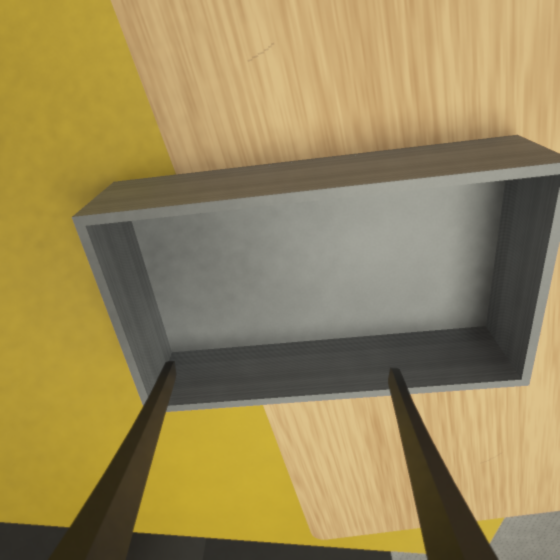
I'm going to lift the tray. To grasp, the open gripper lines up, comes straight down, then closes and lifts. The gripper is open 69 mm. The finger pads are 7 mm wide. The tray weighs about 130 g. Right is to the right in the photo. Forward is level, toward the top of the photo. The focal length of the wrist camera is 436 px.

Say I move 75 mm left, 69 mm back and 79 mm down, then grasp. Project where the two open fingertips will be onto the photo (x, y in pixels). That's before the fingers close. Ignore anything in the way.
[90, 365] and [212, 369]

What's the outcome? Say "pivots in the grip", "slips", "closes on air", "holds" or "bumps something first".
bumps something first

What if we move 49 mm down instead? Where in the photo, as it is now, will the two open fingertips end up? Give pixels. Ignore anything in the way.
[202, 290] and [366, 294]

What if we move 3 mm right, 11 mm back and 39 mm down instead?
[208, 325] and [375, 329]

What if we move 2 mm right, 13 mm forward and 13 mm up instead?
[166, 363] and [410, 370]
